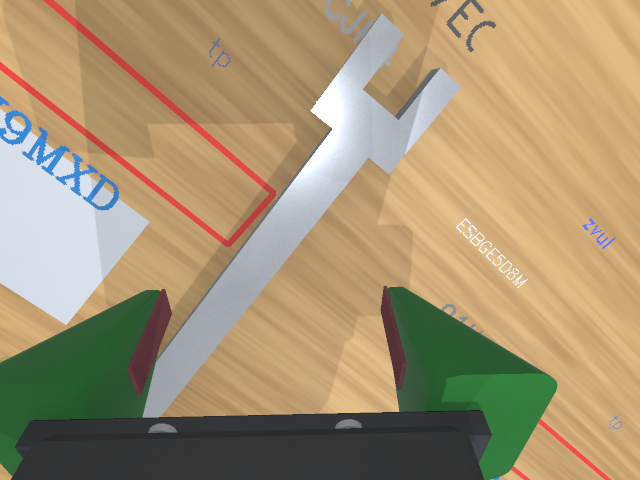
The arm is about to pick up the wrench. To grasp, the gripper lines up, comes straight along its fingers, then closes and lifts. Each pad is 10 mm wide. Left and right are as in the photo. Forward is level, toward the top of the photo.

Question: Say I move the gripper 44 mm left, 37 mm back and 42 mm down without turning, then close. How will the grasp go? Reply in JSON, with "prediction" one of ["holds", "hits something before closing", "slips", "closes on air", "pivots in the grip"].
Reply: {"prediction": "slips"}

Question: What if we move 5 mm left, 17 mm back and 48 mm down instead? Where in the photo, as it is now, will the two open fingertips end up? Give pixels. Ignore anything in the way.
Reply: (197, 282) and (348, 280)

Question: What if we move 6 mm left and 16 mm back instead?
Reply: (154, 346) and (358, 343)

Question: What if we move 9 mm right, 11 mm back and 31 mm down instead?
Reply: (223, 286) and (390, 284)

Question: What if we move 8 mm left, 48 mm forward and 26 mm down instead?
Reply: (151, 129) and (351, 128)

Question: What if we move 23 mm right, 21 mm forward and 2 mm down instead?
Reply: (242, 231) and (462, 229)

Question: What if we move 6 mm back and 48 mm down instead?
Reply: (208, 258) and (361, 256)

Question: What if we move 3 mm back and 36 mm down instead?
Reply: (200, 264) and (365, 262)
